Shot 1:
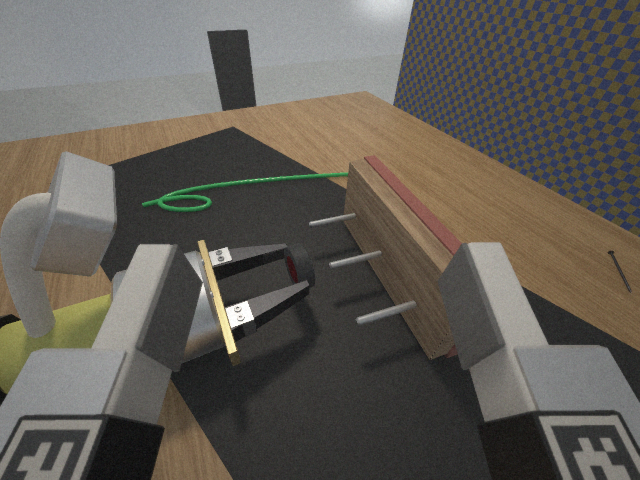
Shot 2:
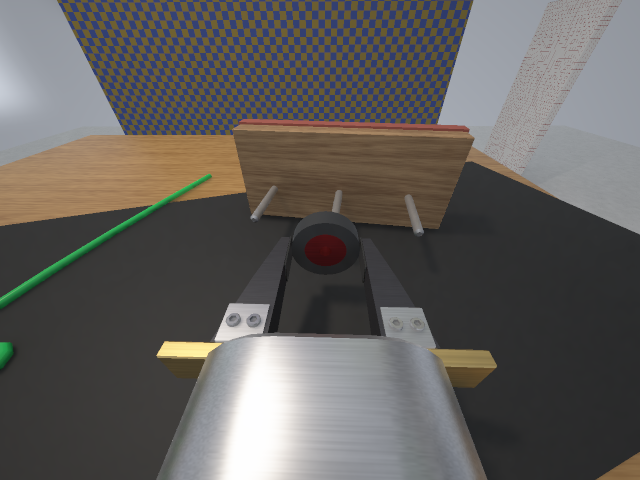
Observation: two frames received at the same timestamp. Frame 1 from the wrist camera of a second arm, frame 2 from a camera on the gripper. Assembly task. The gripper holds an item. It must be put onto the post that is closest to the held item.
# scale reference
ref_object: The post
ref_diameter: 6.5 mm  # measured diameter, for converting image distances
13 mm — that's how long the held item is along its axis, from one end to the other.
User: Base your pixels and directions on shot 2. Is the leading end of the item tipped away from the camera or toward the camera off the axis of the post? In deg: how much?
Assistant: Away, 1 degree
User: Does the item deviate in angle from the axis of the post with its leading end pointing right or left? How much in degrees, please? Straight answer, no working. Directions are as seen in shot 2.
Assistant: Left, 7 degrees
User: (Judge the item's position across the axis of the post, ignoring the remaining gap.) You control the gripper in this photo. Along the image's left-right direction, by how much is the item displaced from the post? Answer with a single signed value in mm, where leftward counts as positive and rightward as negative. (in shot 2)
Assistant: +3.4 mm
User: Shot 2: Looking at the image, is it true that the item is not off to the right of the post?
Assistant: Yes
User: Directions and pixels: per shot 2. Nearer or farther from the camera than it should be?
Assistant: nearer
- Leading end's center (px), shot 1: (305, 265)
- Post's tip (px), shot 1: (329, 266)
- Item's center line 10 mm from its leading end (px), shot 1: (295, 268)
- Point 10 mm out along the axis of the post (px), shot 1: (318, 268)
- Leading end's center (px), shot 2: (325, 237)
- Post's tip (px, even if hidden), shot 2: (333, 226)
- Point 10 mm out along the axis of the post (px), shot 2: (331, 235)
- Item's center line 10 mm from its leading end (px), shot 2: (325, 247)
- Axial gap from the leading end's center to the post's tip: 21.6 mm
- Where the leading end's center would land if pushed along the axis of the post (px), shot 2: (329, 219)
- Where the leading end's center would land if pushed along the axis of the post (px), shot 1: (328, 259)
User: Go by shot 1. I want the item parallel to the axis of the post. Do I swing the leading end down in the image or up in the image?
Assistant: Down
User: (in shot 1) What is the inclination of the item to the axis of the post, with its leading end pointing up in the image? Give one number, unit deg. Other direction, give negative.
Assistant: 5
